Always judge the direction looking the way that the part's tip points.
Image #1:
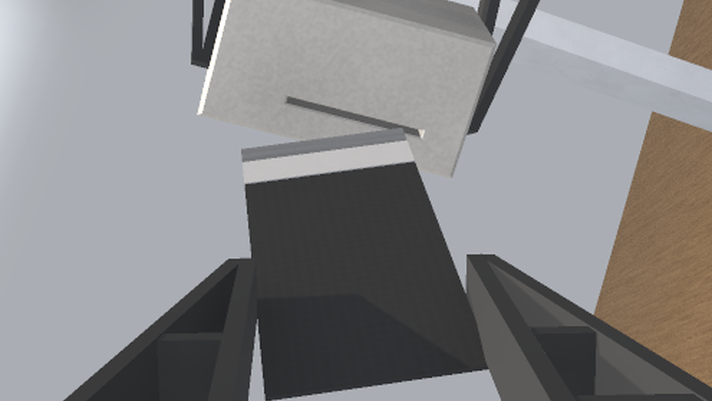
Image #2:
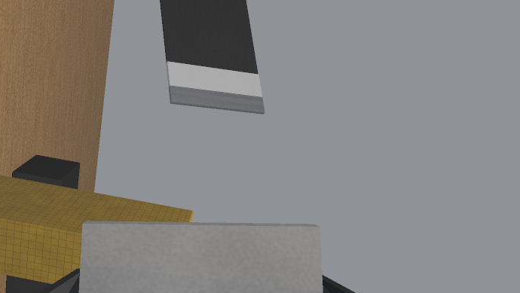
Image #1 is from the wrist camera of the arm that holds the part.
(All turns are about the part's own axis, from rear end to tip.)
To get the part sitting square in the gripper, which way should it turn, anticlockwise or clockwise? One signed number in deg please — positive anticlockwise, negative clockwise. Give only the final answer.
-5

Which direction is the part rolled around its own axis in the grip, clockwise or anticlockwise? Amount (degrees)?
Anticlockwise, 5°
